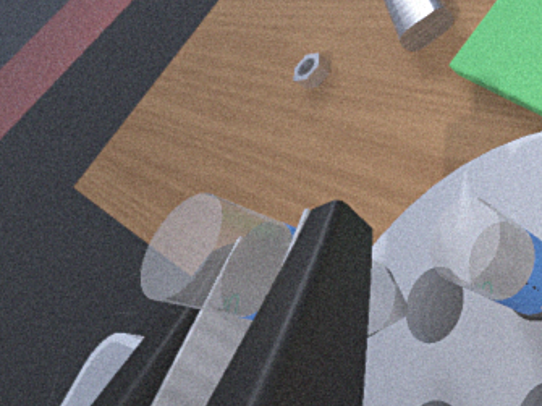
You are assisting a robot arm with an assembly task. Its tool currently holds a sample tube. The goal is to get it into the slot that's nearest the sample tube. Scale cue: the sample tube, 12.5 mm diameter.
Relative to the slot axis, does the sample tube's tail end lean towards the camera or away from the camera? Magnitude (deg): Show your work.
If it were straight, the sample tube would be seen about 39° from end-on
It's seen about 36° from end-on
Its tail end leans 39 - 36 = 3° towards the camera, so its tip points away from the camera
Answer: Towards, 3°
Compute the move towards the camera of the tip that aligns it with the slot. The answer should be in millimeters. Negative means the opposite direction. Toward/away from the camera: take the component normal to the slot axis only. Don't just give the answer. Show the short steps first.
Tip at (401, 310), slot at (434, 303)
Gap along the axis ≈ 7.3 mm
Pushed straight in, it lands at (422, 317)
Its miss has a component of 6.4 px away from the camera
Scale that way ≈ 3.98 px/mm
Offset = 6.4 / 3.98 = 1.6 mm
Answer: +1.6
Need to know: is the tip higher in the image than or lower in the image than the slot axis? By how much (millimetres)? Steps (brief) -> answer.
Tip at (401, 310), slot at (434, 303)
Gap along the axis ≈ 7.3 mm
Pushed straight in, it lands at (422, 317)
Its miss has a component of 16.8 px down in the image
Scale that way ≈ 5.69 px/mm
Offset = 16.8 / 5.69 = 3.0 mm
Answer: Lower, 3.0 mm
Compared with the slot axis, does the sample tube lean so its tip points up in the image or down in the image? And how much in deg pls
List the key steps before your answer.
Tip at (401, 310)
30 mm back along its center line: (288, 275)
If it were straight, that would be at (281, 271)
The difference has a component of 2.2 px down in the image
At about 7.81 px/mm, that's 2.2 / 7.81 = 0.3 mm
Its tail end leans asin(0.3 / 30) = 1° that way, so its tip points up in the image
Answer: Up, 1°
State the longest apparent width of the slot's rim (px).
78 px
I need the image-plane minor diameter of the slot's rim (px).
55 px
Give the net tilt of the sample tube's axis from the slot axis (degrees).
3°
